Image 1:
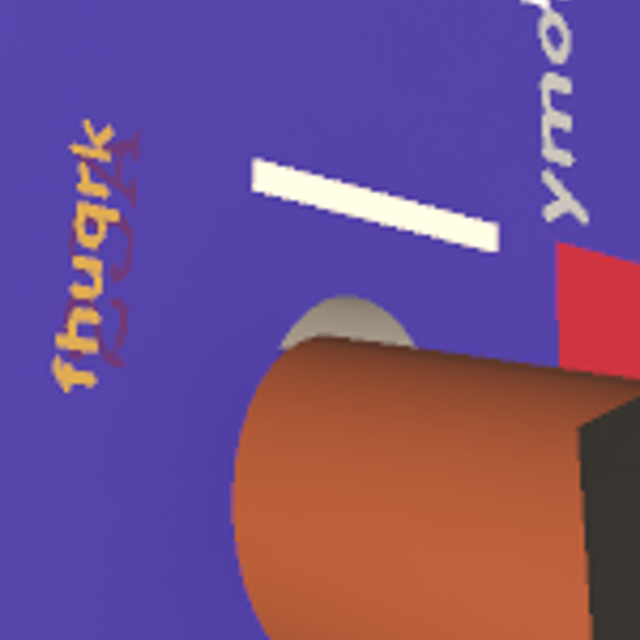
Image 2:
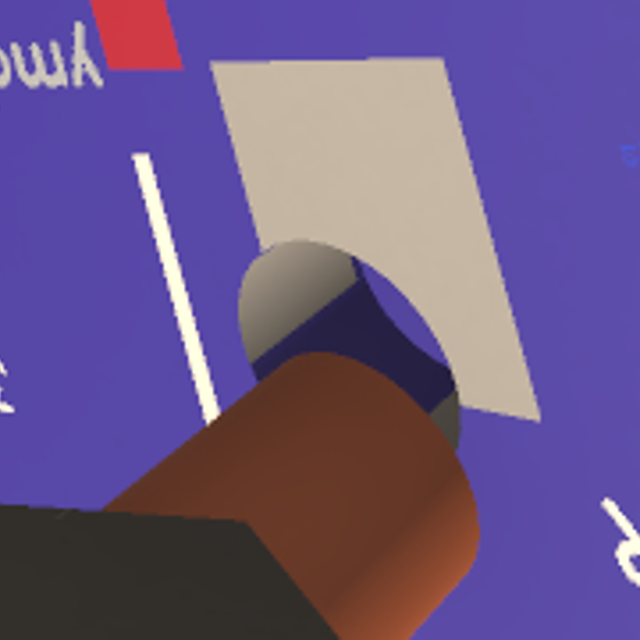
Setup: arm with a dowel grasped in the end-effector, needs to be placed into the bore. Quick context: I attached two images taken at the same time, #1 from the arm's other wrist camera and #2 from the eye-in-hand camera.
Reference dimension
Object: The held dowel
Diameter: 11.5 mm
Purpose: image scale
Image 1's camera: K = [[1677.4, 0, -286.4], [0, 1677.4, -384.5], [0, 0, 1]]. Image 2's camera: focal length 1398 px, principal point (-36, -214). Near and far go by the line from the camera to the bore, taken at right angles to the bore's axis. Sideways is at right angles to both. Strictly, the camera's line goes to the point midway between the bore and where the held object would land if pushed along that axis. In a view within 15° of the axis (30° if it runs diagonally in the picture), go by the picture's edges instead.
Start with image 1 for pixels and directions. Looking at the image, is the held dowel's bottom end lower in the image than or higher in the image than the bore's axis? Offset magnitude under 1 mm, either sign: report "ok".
lower

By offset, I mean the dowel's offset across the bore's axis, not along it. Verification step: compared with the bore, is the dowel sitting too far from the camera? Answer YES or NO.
NO

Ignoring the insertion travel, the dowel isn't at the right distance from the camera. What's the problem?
It's too close to the camera.

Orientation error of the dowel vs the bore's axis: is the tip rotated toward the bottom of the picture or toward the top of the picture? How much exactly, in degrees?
0°
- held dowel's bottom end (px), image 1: (332, 501)
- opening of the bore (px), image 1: (355, 464)
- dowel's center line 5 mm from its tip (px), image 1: (456, 530)
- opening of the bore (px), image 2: (342, 363)
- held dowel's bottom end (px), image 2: (364, 470)
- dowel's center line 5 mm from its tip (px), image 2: (302, 528)
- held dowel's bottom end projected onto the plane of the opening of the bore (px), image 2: (386, 450)
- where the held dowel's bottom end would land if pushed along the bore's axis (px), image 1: (289, 491)
